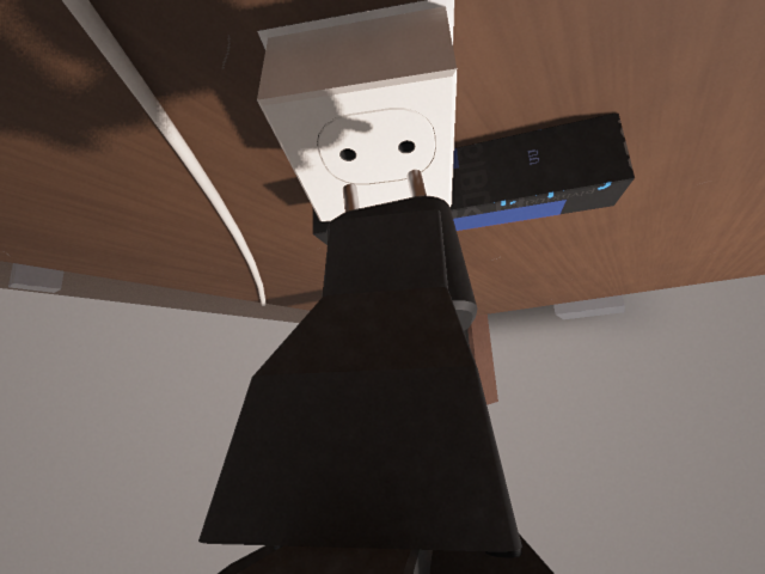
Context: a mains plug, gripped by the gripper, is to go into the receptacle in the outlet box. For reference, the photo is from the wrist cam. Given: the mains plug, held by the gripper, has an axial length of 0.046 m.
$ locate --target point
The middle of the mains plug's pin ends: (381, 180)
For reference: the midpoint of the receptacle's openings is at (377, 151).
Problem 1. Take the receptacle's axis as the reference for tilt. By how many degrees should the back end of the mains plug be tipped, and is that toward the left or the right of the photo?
6°, toward the left.
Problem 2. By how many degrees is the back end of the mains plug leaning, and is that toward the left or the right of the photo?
6°, toward the right.
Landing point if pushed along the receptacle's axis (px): (380, 139)
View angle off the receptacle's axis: 44°
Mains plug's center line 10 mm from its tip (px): (386, 208)
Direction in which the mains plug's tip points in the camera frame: [-0.14, -0.89, 0.43]
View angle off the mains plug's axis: 48°
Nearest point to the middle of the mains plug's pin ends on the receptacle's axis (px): (378, 191)
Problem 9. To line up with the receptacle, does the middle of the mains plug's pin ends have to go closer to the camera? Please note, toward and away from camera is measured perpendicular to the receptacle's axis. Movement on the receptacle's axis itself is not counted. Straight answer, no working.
No
